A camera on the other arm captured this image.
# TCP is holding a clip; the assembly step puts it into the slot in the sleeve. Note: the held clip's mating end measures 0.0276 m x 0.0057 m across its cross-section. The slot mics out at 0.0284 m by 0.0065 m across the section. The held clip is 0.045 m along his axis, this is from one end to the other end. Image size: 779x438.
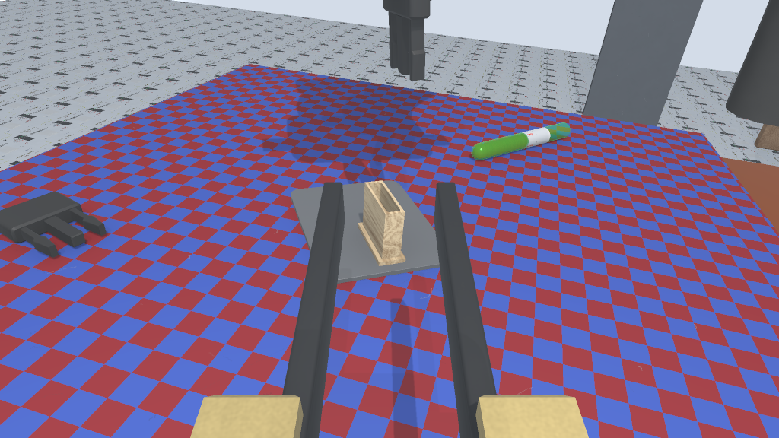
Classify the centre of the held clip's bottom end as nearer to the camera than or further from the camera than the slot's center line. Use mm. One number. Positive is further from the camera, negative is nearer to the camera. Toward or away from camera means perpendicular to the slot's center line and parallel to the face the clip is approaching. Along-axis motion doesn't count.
9.0

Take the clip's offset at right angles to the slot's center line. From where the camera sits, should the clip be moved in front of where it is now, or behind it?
in front

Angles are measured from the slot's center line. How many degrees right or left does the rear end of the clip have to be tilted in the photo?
6° right.

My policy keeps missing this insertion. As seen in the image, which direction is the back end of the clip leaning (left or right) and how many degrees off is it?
Left, 6 degrees

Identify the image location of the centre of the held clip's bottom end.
[406, 73]

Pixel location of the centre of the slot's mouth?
[383, 196]

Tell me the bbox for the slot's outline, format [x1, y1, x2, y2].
[368, 181, 401, 212]

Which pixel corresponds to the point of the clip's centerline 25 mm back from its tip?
[405, 9]

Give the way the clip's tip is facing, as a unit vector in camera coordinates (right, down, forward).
[0.04, 0.86, 0.51]

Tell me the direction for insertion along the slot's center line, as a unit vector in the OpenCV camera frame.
[-0.07, 0.85, 0.52]

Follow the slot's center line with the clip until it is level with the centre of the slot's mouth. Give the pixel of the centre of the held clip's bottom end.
[396, 188]

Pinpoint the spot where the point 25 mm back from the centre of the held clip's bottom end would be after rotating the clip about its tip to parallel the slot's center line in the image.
[412, 9]
